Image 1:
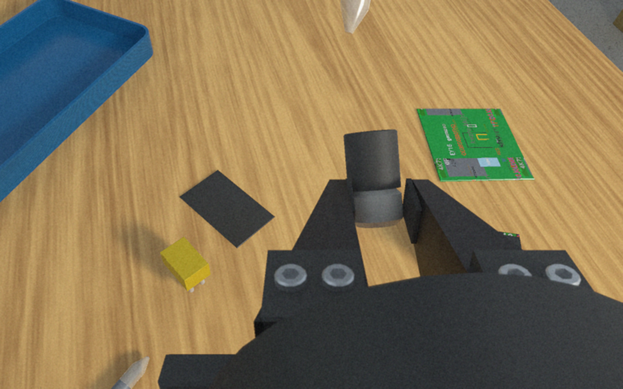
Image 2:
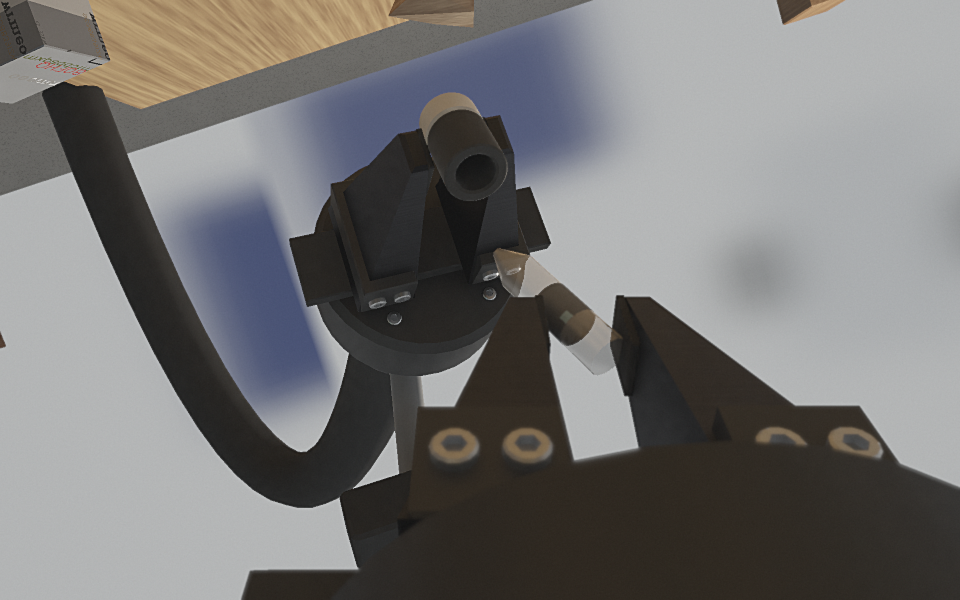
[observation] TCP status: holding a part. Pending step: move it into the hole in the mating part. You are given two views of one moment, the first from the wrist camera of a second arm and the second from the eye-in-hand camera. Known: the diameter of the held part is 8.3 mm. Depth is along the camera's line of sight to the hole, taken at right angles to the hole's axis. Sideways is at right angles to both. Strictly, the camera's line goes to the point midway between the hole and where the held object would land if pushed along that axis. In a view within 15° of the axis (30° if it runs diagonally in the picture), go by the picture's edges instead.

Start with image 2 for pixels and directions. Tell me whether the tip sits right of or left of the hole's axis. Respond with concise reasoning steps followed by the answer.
Tip at (497, 252), hole at (476, 174)
Gap along the axis ≈ 28.6 mm
Pushed straight in, it lands at (460, 177)
Its miss has a component of 16.2 px left
Scale that way ≈ 4.27 px/mm
Offset = 16.2 / 4.27 = 3.8 mm
=> Left
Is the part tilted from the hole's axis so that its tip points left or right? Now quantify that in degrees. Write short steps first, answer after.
Tip at (497, 252)
30 mm back along its center line: (591, 340)
If it were straight, that would be at (548, 356)
The difference has a component of 45.4 px right
At about 5.58 px/mm, that's 45.4 / 5.58 = 8.1 mm
Its tail end leans asin(8.1 / 30) = 16° that way, so its tip points left
=> 16° left
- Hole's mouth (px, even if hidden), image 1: (369, 132)
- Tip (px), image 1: (348, 33)
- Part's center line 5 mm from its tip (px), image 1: (352, 15)
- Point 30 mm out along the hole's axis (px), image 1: (362, 27)
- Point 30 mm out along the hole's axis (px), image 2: (517, 252)
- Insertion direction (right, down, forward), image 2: [-0.28, -0.67, 0.69]
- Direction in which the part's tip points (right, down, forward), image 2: [-0.55, -0.58, 0.60]
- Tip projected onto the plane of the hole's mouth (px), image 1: (356, 133)
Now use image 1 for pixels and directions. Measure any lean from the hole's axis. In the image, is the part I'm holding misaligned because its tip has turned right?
No
